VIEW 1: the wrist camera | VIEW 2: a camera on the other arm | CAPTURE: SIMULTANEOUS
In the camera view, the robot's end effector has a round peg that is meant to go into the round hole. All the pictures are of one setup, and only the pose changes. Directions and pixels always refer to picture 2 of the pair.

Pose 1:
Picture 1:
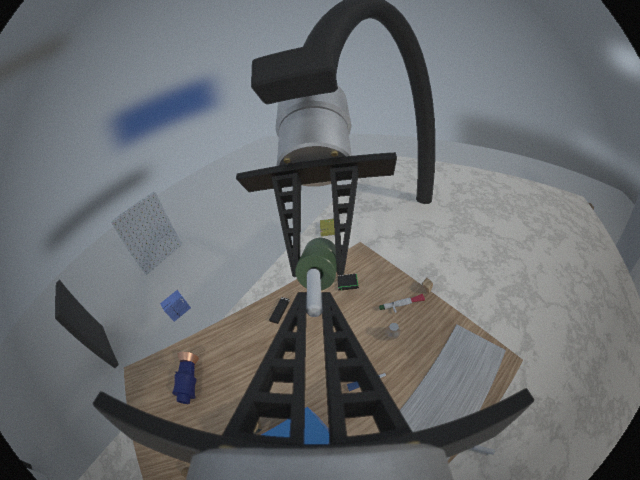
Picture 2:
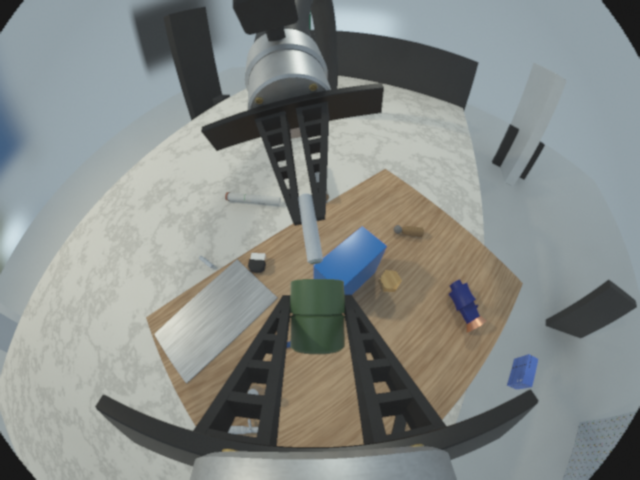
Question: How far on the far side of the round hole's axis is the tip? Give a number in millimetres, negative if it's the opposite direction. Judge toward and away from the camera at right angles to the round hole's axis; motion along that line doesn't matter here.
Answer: -5.0
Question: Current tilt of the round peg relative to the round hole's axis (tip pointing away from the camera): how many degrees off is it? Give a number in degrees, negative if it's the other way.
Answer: -2

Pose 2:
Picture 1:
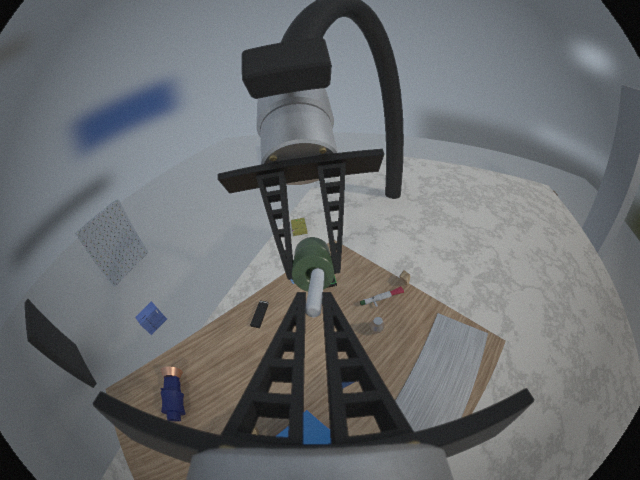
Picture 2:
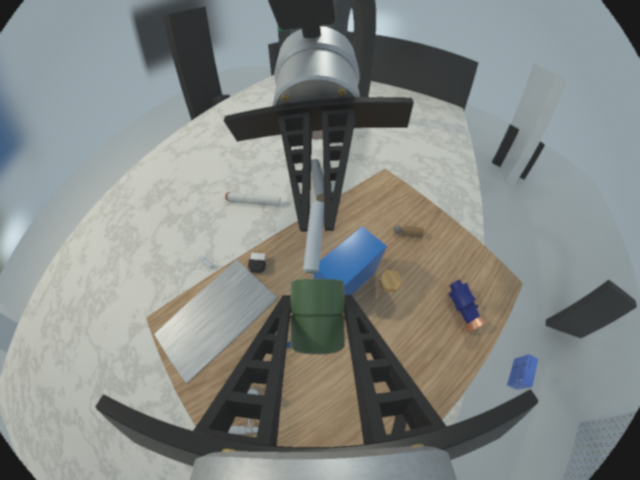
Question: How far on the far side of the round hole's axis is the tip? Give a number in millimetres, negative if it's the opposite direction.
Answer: -3.0
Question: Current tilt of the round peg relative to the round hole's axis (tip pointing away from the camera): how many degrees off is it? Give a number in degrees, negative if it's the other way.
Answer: 0
